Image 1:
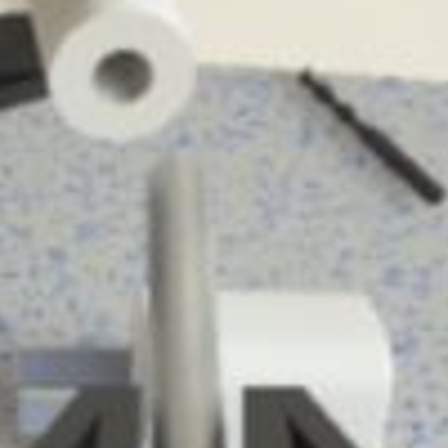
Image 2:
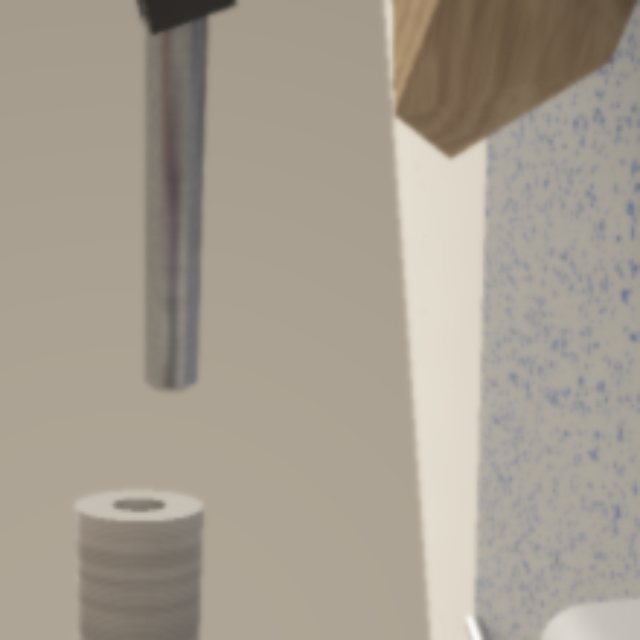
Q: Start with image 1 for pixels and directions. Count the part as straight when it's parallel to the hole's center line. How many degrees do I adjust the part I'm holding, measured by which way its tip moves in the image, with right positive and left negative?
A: -9°

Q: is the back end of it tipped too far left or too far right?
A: left

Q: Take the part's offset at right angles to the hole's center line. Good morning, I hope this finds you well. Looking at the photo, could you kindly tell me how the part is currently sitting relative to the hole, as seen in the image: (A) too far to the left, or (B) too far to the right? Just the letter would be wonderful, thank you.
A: B

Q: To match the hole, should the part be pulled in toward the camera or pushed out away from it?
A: Pulled in

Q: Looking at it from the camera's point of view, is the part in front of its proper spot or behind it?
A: behind

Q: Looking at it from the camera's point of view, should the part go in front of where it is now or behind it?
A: front

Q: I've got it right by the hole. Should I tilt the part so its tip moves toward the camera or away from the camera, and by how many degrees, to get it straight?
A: Tip toward the camera, 3°

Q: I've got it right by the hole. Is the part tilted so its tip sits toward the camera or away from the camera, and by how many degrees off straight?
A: Tip away from the camera, 3°
